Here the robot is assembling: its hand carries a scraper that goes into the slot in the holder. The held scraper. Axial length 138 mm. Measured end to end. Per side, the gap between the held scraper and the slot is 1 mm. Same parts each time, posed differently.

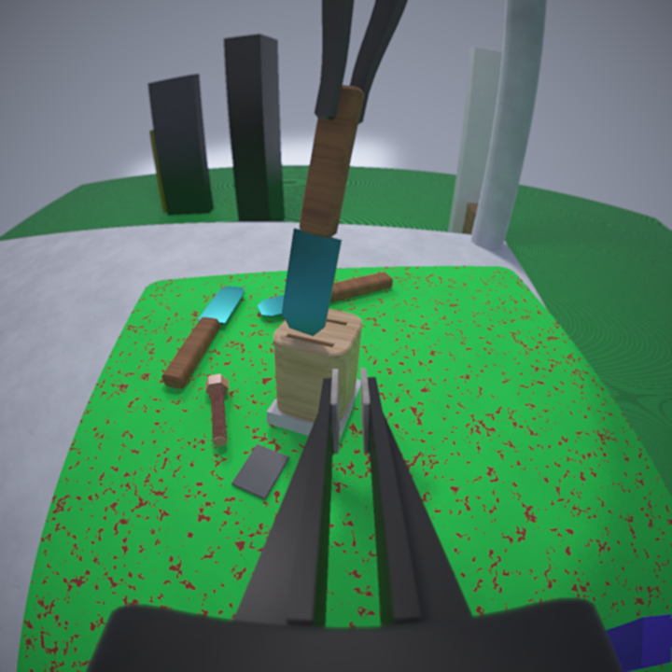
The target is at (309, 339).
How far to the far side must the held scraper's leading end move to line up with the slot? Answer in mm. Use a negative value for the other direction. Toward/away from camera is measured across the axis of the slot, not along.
-2

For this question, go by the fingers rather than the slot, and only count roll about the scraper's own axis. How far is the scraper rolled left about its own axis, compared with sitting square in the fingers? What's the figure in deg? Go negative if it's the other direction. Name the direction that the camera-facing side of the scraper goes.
-18
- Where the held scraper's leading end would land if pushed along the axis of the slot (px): (301, 338)
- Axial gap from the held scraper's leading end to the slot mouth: 4 mm

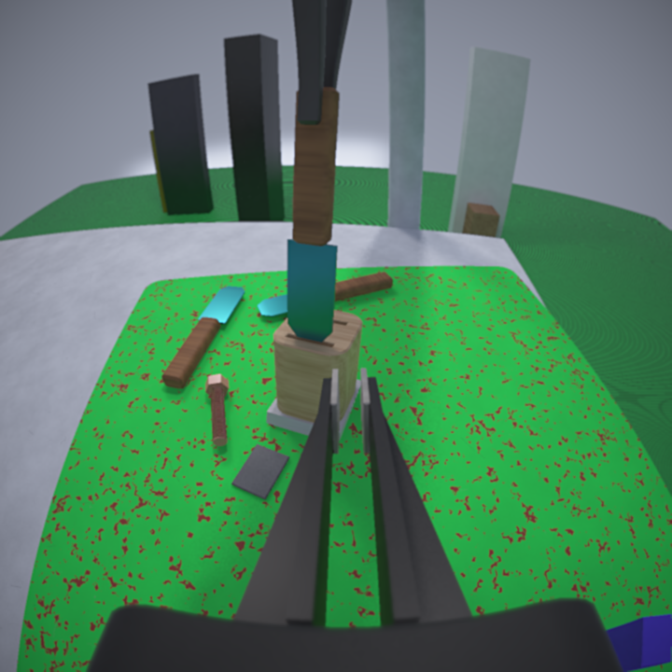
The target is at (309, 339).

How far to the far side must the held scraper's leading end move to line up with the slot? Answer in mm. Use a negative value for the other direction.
0

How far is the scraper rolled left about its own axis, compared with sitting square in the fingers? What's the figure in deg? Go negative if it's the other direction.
0
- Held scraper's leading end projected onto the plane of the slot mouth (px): (309, 339)
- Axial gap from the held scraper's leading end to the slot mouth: 0 mm

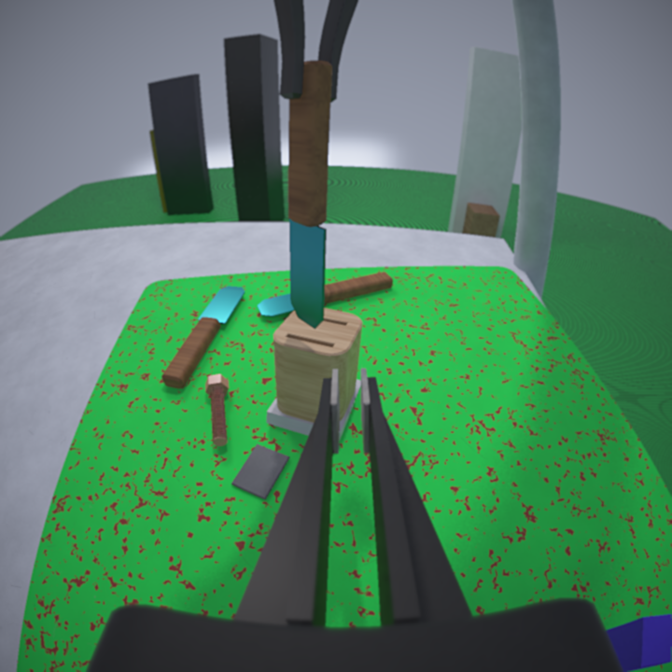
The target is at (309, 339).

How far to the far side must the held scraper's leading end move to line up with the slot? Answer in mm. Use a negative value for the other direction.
1

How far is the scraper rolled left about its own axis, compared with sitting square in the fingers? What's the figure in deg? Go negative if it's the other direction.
0
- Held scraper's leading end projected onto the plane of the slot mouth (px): (306, 341)
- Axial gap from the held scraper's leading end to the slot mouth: 12 mm

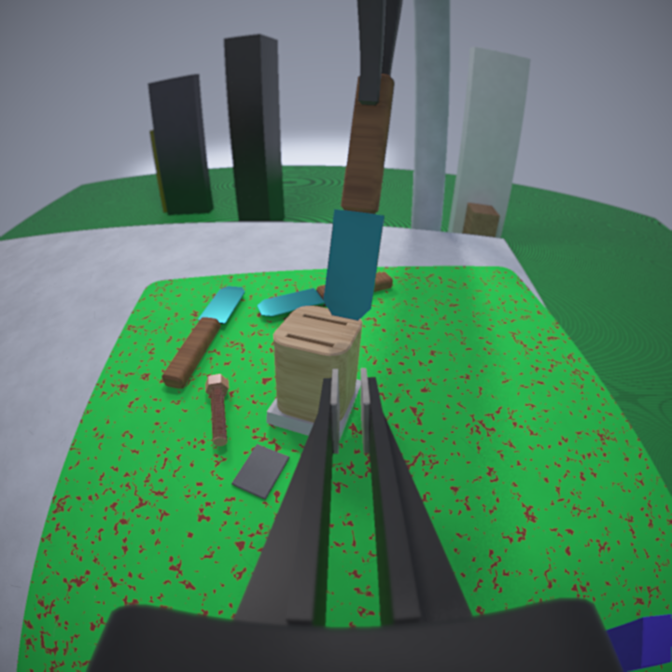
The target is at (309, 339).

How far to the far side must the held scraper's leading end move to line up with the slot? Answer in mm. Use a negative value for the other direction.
2

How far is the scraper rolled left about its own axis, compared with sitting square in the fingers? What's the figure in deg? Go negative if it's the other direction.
0
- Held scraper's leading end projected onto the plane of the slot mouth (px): (343, 343)
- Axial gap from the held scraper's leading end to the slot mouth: 17 mm

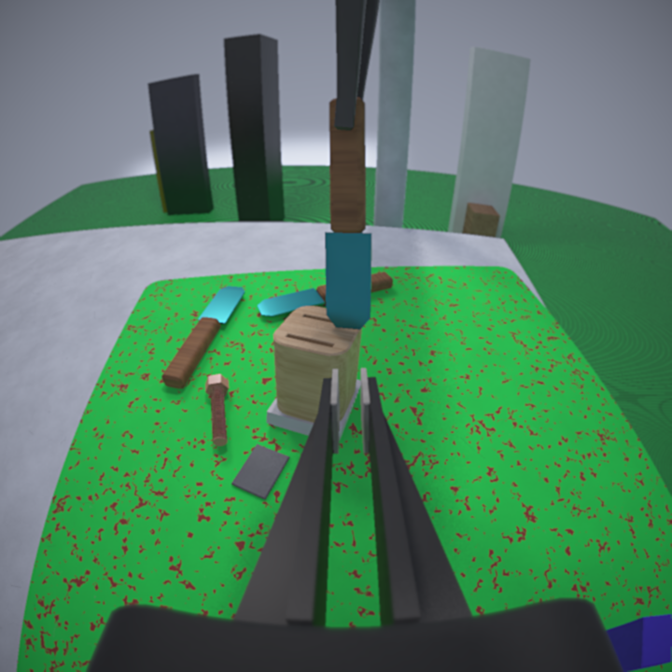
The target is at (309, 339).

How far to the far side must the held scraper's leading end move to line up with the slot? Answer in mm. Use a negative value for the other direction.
-14

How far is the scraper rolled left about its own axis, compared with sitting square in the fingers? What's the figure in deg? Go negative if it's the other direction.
2
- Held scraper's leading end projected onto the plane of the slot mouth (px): (348, 330)
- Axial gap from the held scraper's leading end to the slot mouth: 1 mm

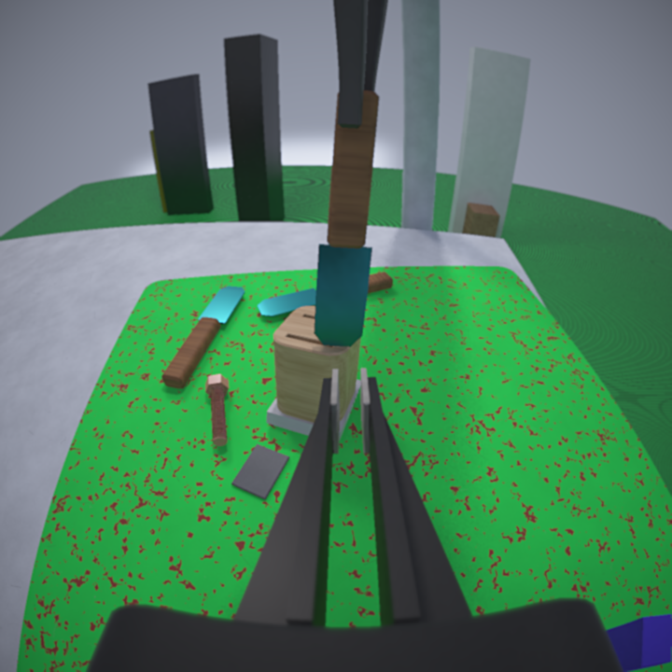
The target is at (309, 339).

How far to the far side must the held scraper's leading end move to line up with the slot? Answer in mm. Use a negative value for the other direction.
6

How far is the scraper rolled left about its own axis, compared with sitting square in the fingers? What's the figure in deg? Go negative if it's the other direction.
-19
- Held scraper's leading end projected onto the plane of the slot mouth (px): (337, 346)
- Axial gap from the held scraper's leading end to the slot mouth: 0 mm

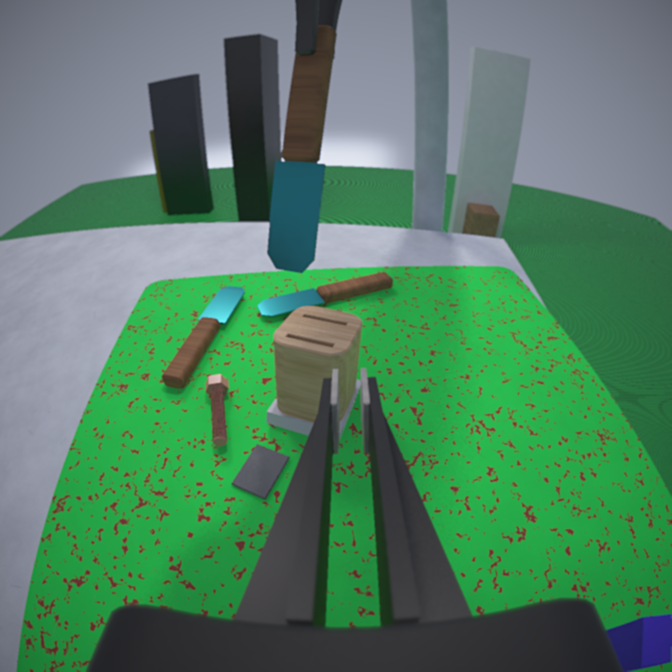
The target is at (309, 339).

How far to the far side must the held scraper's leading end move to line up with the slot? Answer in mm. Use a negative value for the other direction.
-4

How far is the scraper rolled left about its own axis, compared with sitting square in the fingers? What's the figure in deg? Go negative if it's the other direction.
-7
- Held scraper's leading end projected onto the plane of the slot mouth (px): (289, 336)
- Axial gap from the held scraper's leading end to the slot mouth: 42 mm

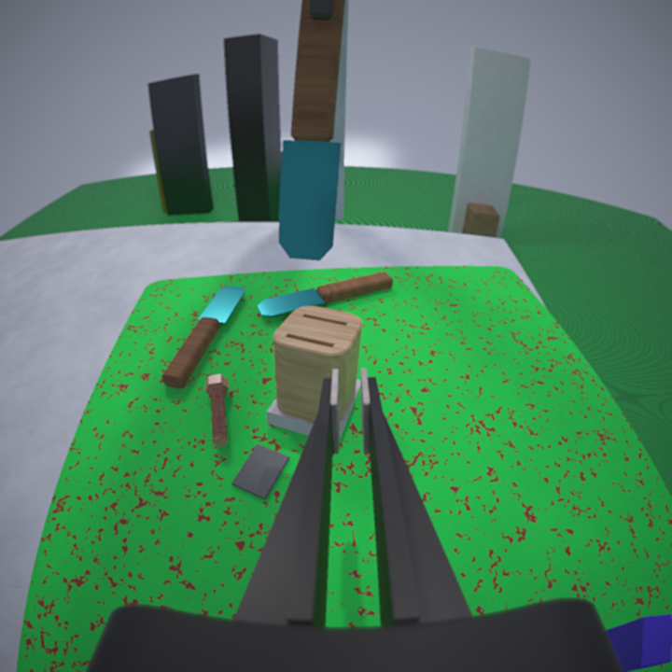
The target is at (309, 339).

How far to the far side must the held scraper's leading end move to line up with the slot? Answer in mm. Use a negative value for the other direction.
7

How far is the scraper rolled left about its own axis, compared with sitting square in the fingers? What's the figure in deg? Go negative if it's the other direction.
6
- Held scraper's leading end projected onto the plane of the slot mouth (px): (303, 346)
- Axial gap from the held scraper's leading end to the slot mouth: 53 mm
